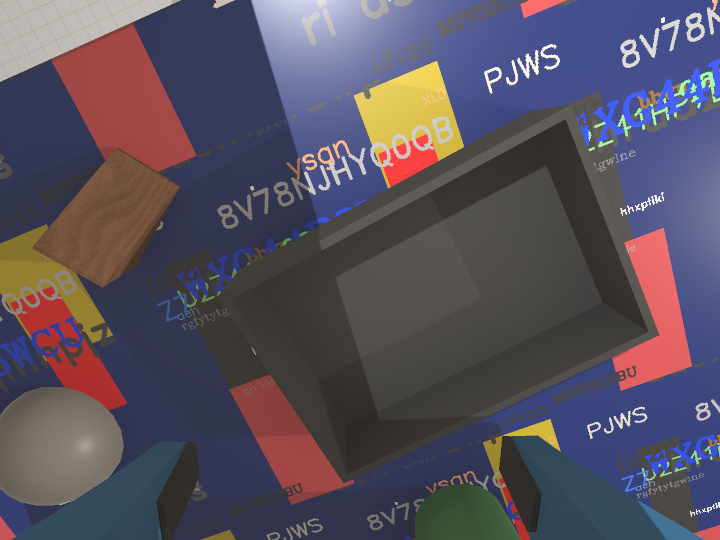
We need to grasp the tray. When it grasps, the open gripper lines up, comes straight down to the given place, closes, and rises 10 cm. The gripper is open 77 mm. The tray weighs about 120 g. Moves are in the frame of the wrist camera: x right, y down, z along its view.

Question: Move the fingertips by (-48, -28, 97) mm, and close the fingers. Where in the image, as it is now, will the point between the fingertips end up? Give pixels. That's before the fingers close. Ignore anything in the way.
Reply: (251, 311)

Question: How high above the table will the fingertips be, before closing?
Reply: 29 mm

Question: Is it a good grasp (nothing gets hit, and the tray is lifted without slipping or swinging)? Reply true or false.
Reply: true

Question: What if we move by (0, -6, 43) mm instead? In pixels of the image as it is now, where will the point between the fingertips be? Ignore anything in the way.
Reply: (353, 387)

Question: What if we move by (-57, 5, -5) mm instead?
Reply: (115, 483)
